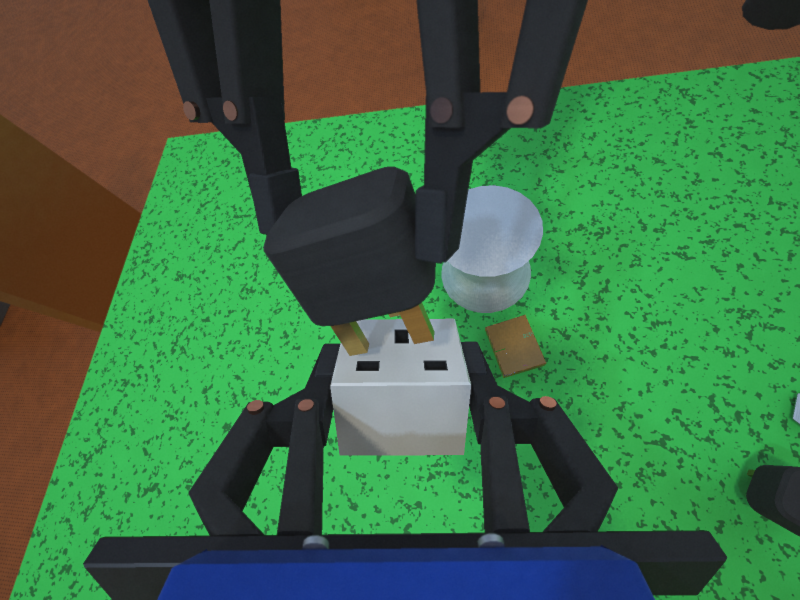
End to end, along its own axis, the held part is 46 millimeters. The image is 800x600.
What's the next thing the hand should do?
Swing the held part's back end 20 deg right and 9 deg away from the camera, pivoting on its tip. Twist it 8 deg counterclockwise, as seen from its back end. Move the held part 2 mm right. Then guide it straight in.

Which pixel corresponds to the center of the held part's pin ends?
(394, 324)

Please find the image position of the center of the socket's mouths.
(401, 348)

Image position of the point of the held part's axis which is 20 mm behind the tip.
(371, 278)

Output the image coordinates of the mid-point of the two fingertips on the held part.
(353, 239)

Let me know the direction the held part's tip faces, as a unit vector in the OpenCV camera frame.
[0.35, 0.74, 0.58]

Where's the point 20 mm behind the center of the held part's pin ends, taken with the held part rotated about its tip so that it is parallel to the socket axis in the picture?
(393, 269)

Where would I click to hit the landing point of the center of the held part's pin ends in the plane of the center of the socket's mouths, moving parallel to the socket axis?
(395, 348)
